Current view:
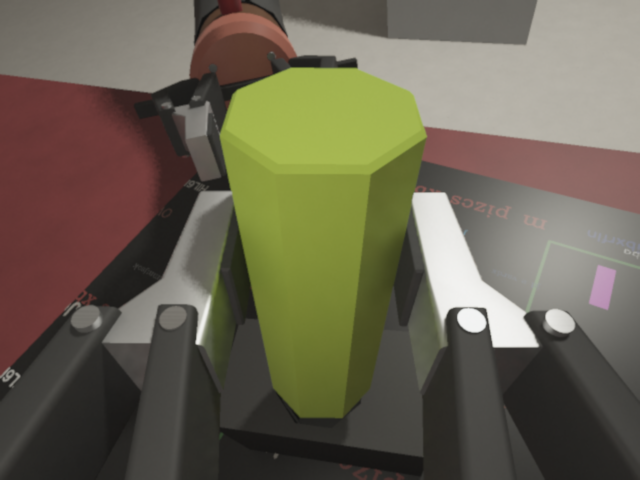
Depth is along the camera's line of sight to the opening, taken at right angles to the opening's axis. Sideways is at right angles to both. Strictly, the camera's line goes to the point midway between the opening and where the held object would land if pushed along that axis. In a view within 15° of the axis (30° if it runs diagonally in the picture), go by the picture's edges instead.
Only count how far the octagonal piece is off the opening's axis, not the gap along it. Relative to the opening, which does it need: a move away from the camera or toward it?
away

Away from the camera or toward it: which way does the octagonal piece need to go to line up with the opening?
away

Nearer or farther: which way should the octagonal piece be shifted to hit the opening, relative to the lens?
Farther

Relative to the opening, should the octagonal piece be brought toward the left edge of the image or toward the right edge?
It should be brought toward the left edge.

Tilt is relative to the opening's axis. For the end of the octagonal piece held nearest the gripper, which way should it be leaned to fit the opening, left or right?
left
